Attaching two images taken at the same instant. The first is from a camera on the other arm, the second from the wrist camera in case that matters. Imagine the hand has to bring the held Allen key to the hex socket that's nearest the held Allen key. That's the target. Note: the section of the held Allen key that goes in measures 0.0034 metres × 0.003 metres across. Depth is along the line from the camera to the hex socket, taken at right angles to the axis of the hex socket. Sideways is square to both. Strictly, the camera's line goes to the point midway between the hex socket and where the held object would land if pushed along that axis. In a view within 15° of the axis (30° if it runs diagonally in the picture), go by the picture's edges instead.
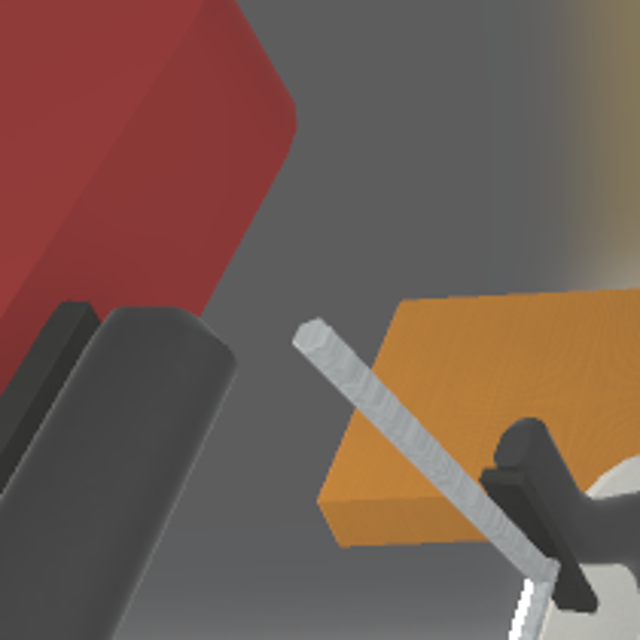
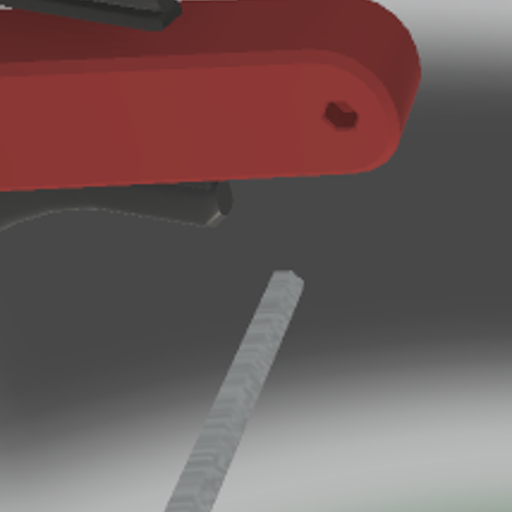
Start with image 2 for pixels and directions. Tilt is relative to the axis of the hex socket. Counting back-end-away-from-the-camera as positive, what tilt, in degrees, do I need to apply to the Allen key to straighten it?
5.3 degrees
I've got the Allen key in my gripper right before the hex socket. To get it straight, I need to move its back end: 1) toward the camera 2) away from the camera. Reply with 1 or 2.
2
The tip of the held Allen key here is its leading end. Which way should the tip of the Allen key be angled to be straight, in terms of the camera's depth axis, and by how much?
Toward the camera, 5.3°
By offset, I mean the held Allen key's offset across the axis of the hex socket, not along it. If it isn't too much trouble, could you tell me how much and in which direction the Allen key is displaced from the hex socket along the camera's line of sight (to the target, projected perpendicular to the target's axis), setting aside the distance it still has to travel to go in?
1.6 mm away from the camera
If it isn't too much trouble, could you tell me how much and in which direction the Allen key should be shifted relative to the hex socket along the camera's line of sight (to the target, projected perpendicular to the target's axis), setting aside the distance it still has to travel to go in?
1.6 mm toward the camera
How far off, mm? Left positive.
-1.8 mm
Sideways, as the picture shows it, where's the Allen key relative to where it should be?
Too far right
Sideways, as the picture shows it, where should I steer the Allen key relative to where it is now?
Further left
